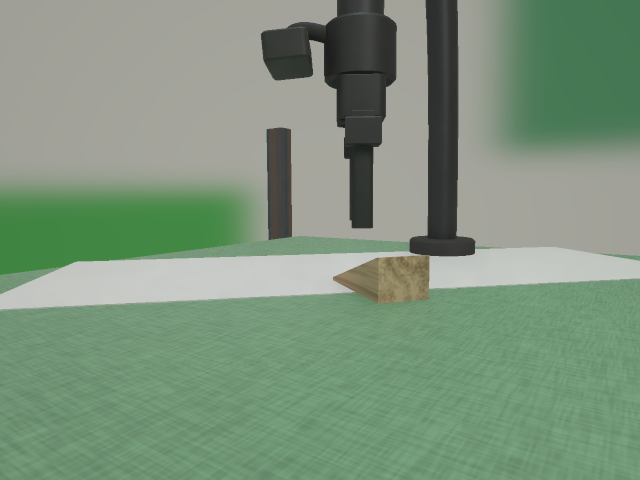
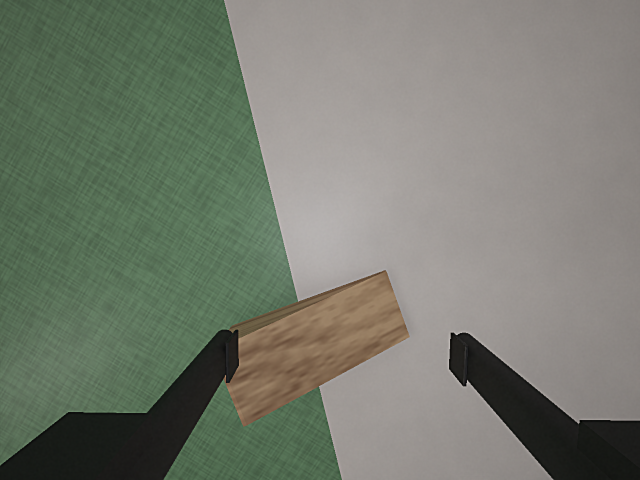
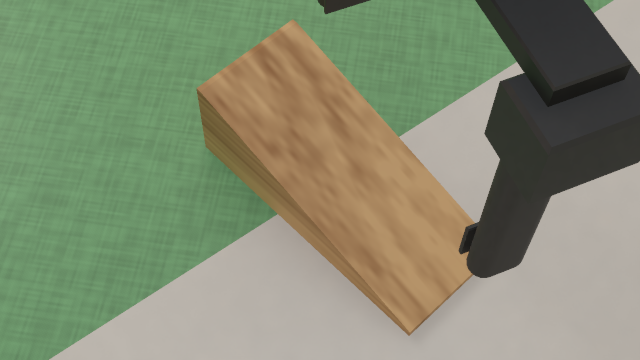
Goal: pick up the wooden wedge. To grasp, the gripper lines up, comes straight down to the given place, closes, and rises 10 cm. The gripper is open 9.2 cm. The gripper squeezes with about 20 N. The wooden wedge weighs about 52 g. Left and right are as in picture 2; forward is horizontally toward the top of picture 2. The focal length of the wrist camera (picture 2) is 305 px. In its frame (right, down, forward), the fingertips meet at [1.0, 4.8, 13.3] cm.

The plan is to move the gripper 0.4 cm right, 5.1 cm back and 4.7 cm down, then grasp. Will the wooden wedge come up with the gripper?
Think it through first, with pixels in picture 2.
Open fingertips: [268, 394] and [420, 397]
Their height above the table: 1.0 cm
Way in: a finger hits the wooden wedge at [247, 424].
Answer: No

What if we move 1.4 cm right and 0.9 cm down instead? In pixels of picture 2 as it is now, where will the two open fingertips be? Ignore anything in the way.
[273, 339] and [471, 342]

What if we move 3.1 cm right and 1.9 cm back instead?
[309, 389] and [518, 392]
